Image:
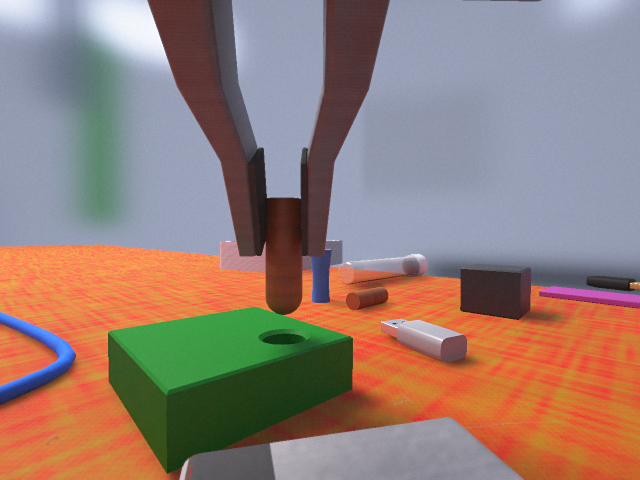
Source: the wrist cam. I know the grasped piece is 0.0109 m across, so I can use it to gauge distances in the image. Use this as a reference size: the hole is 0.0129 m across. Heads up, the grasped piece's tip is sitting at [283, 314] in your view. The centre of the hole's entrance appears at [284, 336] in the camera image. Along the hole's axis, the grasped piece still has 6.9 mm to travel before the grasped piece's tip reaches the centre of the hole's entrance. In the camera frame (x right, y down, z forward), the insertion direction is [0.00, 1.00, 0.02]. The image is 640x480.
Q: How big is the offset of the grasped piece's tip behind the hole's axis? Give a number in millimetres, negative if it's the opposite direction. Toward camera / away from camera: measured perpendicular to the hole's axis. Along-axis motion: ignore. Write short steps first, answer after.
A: Leading end at [283, 314], hole at [284, 336]
Gap along the axis ≈ 6.9 mm
Pushed straight in, it lands at [283, 337]
Its miss has a component of 1.0 px toward the viewer
Scale that way ≈ 1.04 px/mm
Offset = 1.0 / 1.04 = 1.0 mm
Final answer: -1.0
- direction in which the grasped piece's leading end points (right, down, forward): [0.00, 1.00, 0.02]
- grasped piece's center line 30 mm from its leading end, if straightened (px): [284, 211]
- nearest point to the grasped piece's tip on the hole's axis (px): [284, 313]
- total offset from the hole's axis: 0.9 mm
